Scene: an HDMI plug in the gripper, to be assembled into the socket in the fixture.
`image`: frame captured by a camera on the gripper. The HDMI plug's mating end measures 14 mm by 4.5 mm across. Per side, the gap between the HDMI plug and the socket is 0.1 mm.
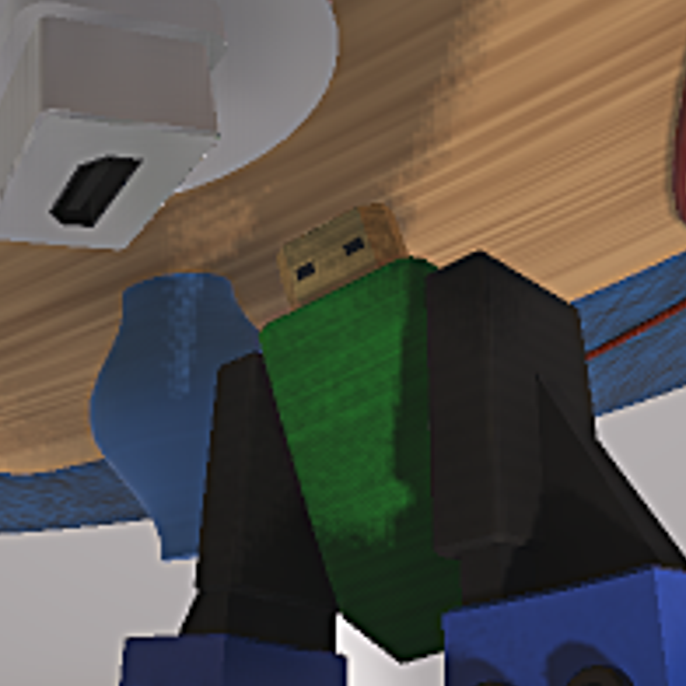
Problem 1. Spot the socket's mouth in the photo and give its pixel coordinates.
(89, 193)
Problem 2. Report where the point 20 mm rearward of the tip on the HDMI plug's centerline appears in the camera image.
(384, 396)
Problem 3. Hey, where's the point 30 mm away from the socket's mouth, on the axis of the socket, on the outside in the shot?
(130, 508)
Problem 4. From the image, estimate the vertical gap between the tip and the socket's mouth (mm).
2.0
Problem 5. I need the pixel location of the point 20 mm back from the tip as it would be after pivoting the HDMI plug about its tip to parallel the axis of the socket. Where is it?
(372, 404)
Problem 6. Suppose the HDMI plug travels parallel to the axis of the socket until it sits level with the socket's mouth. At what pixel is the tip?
(325, 214)
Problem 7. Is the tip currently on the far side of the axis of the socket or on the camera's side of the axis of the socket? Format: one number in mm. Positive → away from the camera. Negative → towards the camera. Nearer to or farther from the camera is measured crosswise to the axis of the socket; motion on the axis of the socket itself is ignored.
13.8
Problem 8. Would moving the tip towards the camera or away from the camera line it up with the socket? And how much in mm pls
13.8 mm towards
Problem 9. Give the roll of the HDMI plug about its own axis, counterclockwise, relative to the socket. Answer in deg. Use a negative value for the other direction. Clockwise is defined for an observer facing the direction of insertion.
-29
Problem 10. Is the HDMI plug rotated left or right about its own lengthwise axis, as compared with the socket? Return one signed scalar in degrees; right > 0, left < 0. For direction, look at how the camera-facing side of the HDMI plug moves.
29
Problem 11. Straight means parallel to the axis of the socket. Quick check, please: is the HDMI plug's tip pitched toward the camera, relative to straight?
No
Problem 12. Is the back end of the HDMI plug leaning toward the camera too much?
Yes
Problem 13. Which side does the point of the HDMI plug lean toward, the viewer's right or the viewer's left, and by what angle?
The viewer's left, 3°
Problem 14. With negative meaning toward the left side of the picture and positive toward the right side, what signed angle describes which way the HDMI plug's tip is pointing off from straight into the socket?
-3°
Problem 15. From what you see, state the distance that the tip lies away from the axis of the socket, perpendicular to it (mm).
27.4
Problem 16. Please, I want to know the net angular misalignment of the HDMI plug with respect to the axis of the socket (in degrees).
7
